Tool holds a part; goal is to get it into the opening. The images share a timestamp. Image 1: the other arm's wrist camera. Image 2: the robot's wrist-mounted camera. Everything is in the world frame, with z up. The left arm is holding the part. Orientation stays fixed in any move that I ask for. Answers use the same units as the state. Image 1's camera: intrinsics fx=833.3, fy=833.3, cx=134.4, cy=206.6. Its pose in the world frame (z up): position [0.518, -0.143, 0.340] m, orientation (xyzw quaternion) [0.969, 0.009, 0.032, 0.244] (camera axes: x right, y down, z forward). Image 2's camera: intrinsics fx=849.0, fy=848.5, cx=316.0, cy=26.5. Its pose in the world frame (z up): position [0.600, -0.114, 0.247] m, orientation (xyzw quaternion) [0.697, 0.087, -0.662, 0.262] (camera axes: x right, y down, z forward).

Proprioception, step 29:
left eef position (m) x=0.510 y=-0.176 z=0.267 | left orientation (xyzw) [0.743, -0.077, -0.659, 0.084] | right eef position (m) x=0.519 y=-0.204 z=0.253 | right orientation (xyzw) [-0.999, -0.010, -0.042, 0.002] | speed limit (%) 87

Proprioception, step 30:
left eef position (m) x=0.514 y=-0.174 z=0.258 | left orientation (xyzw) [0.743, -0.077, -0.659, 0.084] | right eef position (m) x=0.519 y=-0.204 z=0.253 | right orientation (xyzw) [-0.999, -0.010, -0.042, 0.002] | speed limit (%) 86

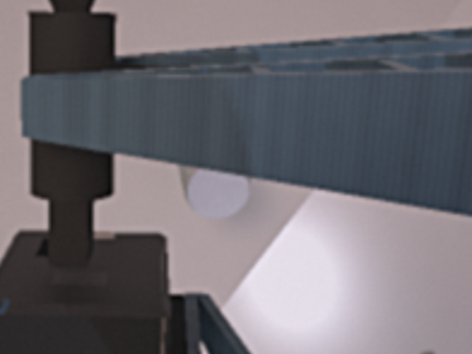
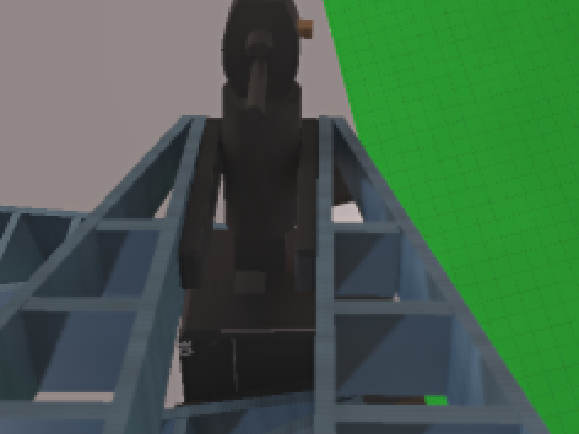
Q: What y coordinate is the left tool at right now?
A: -0.174 m
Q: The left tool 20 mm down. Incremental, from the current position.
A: x=0.000 y=0.000 z=-0.020
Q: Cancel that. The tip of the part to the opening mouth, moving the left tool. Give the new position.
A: x=0.513 y=-0.178 z=0.249
